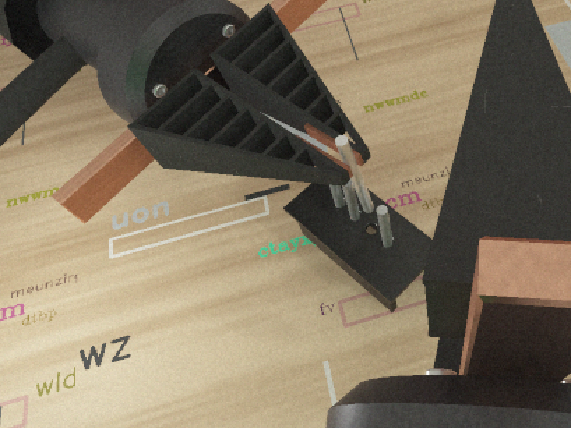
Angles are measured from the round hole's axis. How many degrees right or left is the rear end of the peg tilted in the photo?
5° left.
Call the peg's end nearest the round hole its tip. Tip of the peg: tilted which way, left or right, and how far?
5° to the right
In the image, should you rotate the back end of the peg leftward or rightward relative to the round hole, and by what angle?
Rightward, 5°
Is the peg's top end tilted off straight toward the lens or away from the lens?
Toward the lens, 2 degrees.
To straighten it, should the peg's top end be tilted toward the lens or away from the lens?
Away from the lens, 2 degrees.
